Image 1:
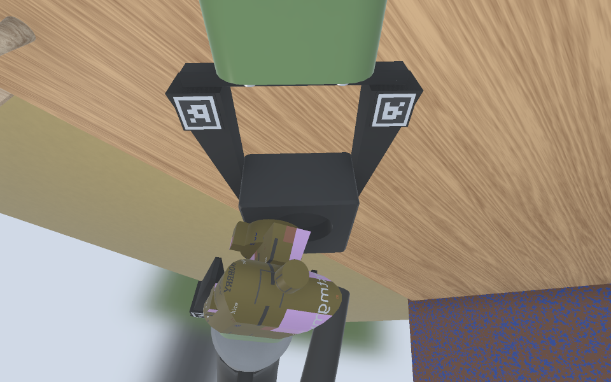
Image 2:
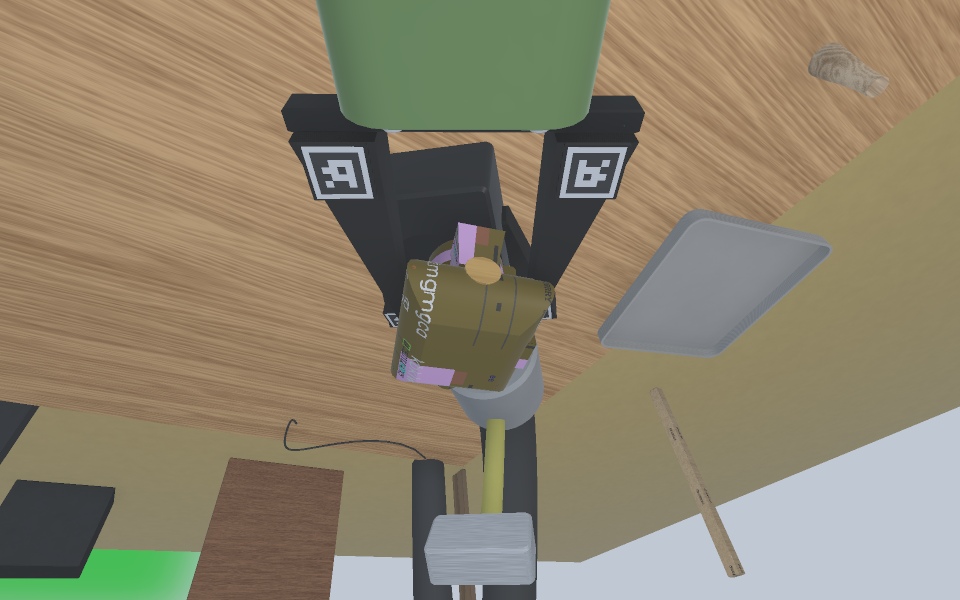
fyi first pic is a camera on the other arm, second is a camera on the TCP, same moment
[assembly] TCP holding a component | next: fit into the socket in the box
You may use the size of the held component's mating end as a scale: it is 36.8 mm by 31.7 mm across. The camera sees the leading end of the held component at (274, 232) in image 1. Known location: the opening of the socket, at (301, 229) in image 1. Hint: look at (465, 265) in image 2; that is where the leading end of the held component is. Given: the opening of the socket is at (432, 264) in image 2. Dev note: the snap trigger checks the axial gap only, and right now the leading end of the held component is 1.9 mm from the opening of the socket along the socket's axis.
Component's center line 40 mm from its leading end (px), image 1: (263, 312)
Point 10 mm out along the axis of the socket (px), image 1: (302, 246)
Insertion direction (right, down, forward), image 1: [-0.04, -0.81, 0.58]
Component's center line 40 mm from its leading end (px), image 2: (464, 341)
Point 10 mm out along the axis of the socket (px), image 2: (428, 281)
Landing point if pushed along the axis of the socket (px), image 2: (465, 262)
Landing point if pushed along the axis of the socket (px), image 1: (274, 229)
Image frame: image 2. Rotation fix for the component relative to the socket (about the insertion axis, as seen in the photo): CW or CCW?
CCW
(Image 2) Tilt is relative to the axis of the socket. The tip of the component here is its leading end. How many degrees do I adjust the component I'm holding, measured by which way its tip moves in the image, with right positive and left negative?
5°
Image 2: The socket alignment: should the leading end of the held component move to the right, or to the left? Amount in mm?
Left, 14.0 mm
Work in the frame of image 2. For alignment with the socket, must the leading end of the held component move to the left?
Yes
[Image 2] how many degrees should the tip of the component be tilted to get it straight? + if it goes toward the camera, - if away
+2°
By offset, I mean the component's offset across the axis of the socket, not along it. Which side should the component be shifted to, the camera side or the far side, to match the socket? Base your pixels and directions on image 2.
The far side, 5.0 mm.
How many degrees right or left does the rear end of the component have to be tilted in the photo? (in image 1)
5° right.
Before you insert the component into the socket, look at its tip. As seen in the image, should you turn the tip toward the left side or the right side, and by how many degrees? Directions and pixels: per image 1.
The left side, 5 degrees
